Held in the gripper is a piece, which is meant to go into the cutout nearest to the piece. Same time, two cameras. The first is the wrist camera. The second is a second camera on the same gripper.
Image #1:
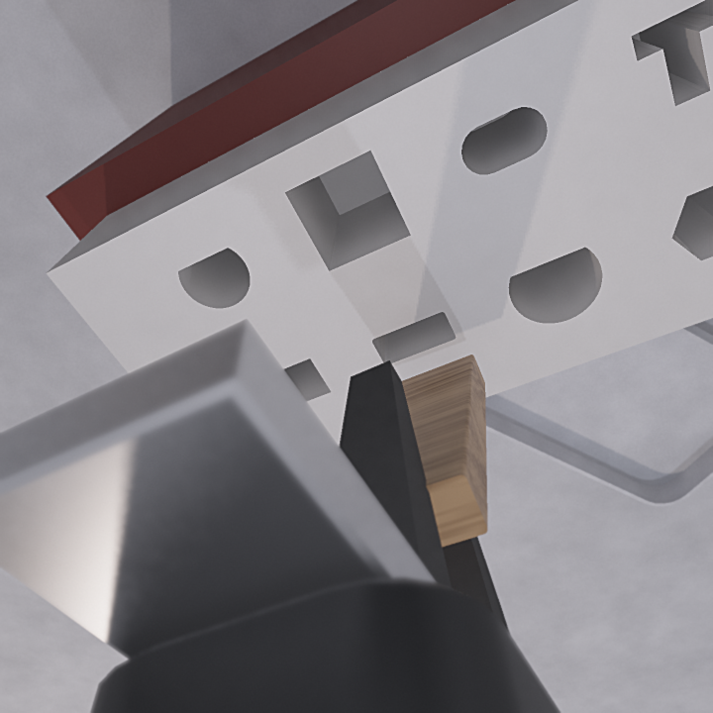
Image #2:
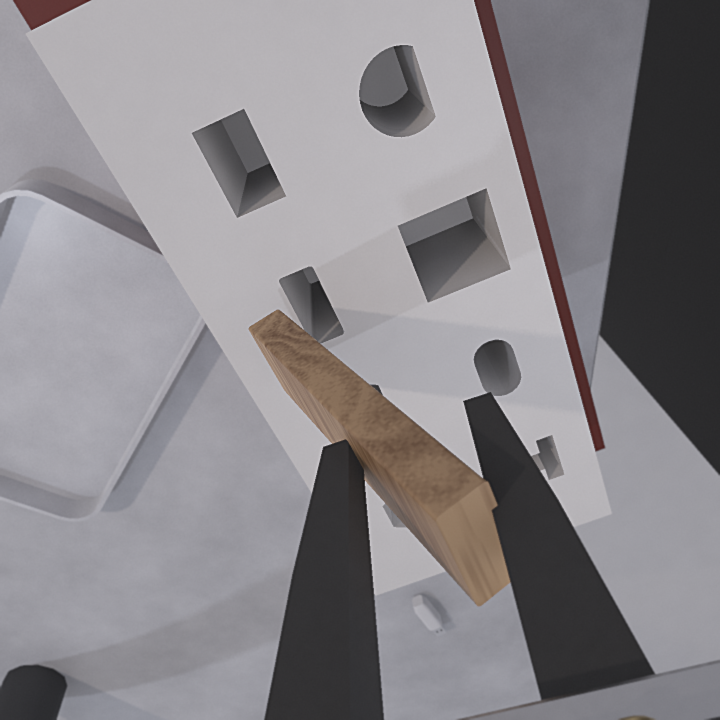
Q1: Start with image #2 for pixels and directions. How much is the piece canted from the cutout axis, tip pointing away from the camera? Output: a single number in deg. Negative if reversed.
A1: 9

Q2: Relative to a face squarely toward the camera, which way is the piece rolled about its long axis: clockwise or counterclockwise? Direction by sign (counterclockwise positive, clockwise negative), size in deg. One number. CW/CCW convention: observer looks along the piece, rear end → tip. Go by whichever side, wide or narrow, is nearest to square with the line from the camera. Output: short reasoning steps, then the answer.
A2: Across its tip, its midline runs from (267, 361) to (297, 342)
Square to the camera, that would run from (269, 364) to (295, 338)
So it's rolled about 14° clockwise
So: -14

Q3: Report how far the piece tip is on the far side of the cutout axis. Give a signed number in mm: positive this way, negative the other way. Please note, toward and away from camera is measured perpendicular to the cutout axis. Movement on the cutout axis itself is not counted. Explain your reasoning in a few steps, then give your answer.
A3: Image #2: tip at (282, 351), cutout at (312, 307)
Image #1: tip at (442, 383), cutout at (413, 339)
Let g be the gap along the axis, d the offset away from image #2's camera, and s the offset to the right in image #2
s ≈ -7.2 mm
In image #2 it looks 9.9 mm out along the axis: 0.44 g + 0.9 d + 0.05 s = 9.9
In image #1 it looks 6.3 mm across the axis (right is positive): 1.0 d + 0.07 s = 6.3
Solving: g = 9.4 mm, d = 6.8 mm
So: 6.8

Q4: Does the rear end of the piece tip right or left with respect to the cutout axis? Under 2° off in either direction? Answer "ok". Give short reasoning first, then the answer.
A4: Tip at (282, 351)
50 mm back along its center line: (385, 452)
If it were straight, that would be at (277, 504)
The difference has a component of 108.4 px right
At about 6.01 px/mm, that's 108.4 / 6.01 = 18.0 mm
Its rear end leans asin(18.0 / 50) = 21° that way, so its tip points left
So: right

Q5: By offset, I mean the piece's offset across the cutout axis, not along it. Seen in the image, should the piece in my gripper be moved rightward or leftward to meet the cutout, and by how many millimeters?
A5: Rightward, 7.2 mm

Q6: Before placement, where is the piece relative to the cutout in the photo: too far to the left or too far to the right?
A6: It's too far to the left.
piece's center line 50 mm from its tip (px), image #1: (424, 453)
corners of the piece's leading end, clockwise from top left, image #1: (399, 381), (473, 353), (486, 385), (412, 412)
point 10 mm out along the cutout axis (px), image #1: (415, 360)
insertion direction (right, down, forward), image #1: [0.04, -0.54, 0.84]
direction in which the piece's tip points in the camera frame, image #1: [0.19, -0.20, 0.96]
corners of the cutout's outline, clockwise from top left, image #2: (277, 279), (311, 265), (345, 333), (313, 346)
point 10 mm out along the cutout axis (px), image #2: (313, 326)
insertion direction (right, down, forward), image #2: [-0.09, -0.51, 0.85]
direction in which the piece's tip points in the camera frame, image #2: [-0.45, -0.35, 0.82]
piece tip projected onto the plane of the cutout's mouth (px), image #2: (283, 332)
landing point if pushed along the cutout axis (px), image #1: (439, 362)

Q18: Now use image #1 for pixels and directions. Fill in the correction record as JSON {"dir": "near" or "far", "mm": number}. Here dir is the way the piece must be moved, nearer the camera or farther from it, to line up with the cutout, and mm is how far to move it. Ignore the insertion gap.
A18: {"dir": "near", "mm": 7.9}

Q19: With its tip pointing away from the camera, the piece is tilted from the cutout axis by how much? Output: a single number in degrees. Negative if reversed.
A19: 22

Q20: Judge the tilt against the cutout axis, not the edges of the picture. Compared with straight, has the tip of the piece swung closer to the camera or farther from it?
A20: farther
